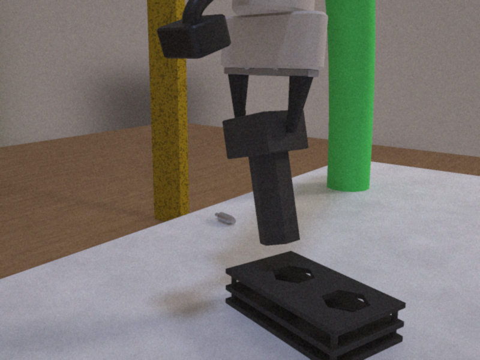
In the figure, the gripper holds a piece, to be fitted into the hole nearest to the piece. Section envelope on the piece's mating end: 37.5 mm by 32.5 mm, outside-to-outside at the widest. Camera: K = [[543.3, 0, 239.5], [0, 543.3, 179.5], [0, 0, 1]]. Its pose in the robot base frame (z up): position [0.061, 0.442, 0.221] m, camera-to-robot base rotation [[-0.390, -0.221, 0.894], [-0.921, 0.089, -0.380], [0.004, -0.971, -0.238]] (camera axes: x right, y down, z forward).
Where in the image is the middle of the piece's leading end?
(279, 241)
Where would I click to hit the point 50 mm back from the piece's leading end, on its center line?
(272, 187)
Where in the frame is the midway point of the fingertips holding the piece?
(264, 129)
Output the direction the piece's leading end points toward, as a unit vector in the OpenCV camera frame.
[0.14, 0.99, 0.03]
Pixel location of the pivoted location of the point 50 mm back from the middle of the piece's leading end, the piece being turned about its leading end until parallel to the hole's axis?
(281, 188)
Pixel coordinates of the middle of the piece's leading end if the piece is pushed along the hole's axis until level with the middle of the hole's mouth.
(279, 267)
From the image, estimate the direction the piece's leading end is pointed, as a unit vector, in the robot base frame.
[-0.24, -0.05, -0.97]
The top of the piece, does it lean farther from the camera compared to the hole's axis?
yes
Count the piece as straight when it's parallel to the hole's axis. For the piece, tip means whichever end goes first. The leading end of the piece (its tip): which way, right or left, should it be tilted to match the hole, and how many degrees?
Left, 9.1°
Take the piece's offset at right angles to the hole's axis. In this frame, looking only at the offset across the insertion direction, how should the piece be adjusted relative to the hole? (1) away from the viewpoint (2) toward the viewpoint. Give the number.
2
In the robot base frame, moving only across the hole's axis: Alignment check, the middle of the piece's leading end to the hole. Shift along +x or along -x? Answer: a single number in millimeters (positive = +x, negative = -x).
-19.3
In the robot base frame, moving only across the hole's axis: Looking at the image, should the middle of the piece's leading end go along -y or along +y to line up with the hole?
-y
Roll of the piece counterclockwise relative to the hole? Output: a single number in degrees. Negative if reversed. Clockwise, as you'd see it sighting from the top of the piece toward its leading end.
+8.9
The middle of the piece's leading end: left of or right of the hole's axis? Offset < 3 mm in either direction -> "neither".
left
